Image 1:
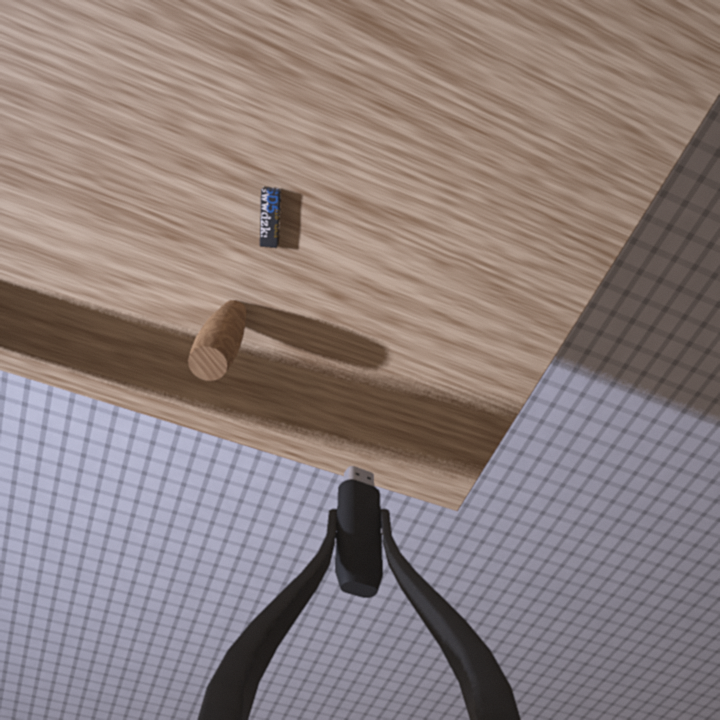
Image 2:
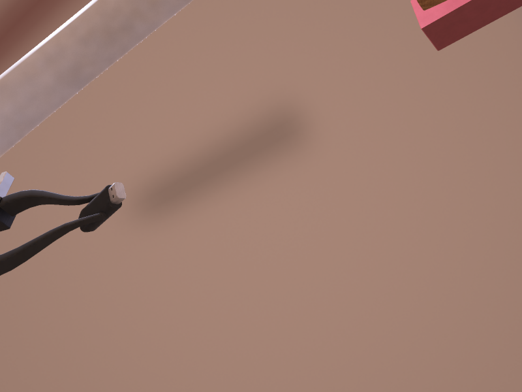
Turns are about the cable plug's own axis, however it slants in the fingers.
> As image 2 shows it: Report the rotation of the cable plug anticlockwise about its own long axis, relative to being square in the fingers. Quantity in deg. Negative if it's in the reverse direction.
28
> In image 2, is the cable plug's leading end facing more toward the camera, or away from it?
toward
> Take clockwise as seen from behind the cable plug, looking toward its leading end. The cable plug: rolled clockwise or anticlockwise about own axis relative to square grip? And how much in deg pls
28 degrees clockwise
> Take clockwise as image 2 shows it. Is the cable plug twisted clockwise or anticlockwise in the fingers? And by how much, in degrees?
28 degrees anticlockwise
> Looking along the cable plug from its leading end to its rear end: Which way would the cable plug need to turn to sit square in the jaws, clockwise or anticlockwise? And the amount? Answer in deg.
28 degrees clockwise
